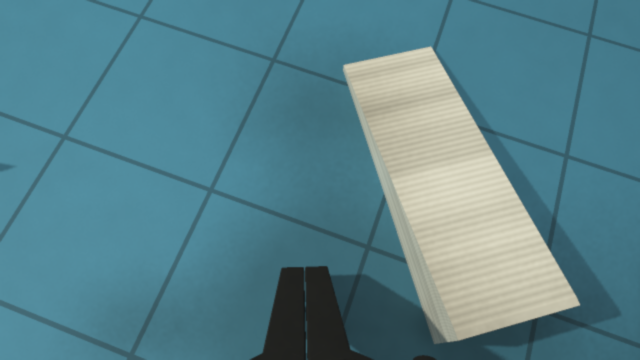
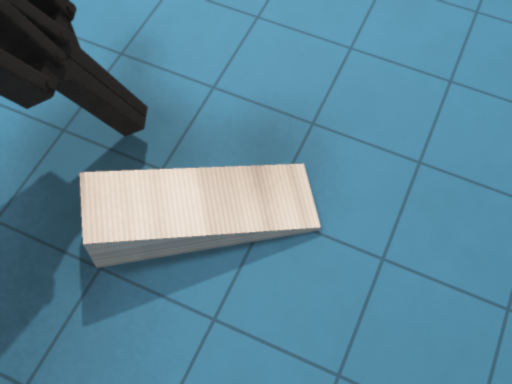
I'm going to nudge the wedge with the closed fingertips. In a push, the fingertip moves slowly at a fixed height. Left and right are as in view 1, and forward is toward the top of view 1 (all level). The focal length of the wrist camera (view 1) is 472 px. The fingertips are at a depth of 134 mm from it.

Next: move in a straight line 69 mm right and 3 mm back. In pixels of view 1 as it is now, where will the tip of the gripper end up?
(548, 298)

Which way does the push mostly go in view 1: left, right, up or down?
right

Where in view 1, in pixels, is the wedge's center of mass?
(451, 208)

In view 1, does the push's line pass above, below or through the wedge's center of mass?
Below it

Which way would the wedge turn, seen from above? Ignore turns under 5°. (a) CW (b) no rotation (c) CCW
c
